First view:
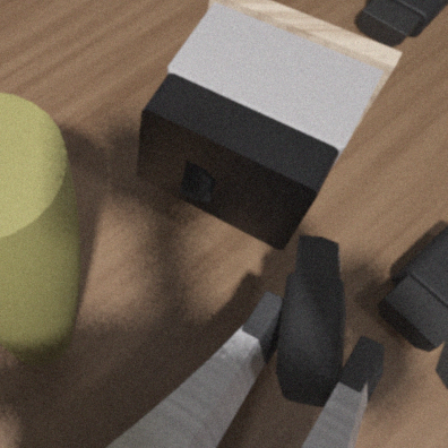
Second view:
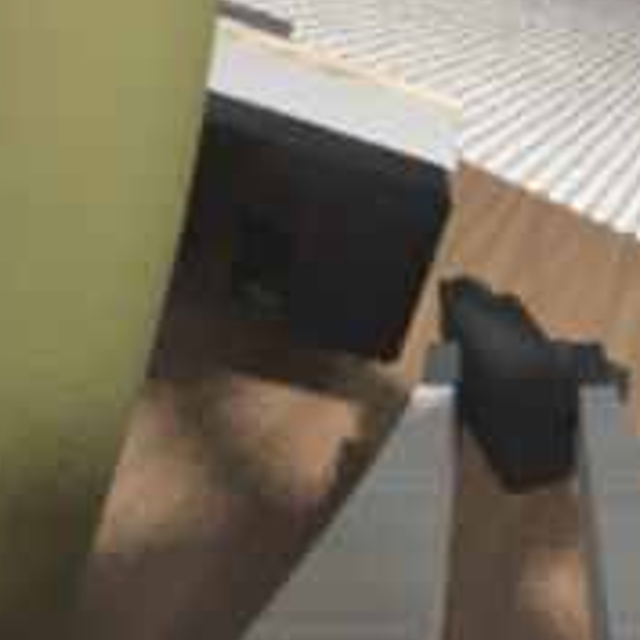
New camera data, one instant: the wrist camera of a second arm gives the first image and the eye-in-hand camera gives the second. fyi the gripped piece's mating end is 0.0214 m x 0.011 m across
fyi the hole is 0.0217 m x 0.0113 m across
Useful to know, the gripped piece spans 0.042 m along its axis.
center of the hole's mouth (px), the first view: (197, 183)
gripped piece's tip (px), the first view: (320, 254)
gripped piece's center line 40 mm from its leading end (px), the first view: (308, 381)
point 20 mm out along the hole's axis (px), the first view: (169, 230)
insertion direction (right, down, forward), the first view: [0.54, -0.74, 0.40]
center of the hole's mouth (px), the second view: (259, 265)
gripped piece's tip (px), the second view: (463, 318)
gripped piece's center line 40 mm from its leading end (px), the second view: (533, 428)
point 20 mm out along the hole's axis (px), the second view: (243, 313)
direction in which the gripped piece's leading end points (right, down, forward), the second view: [-0.37, -0.56, 0.74]
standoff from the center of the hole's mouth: 4.2 mm
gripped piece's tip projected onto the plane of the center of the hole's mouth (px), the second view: (462, 308)
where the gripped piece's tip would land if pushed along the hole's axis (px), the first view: (325, 243)

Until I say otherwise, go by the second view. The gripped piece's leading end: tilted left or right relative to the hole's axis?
left

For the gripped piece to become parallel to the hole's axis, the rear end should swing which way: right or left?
left

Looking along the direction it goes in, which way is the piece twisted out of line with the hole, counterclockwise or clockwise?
It's twisted 21° counterclockwise out of line.

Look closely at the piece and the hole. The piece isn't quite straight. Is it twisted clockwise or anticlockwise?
anticlockwise

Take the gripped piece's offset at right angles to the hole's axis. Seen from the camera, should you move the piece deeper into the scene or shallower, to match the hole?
Shallower

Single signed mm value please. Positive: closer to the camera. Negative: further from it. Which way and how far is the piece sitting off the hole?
-3.9

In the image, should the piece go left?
Yes

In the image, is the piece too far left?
No
